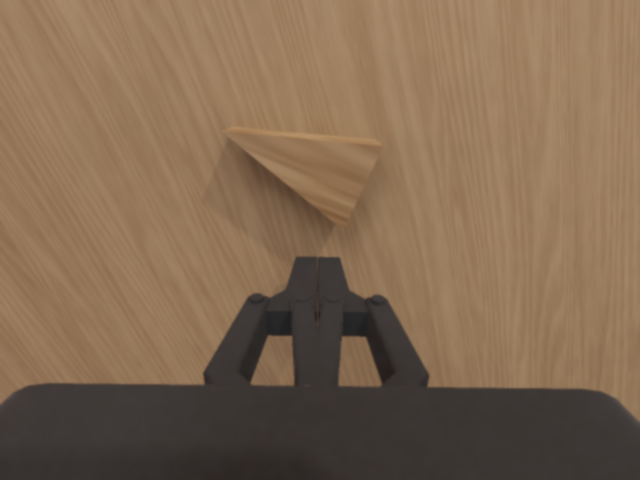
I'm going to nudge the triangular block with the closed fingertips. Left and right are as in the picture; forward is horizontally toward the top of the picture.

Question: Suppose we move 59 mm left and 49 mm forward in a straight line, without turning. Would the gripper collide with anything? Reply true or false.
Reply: false
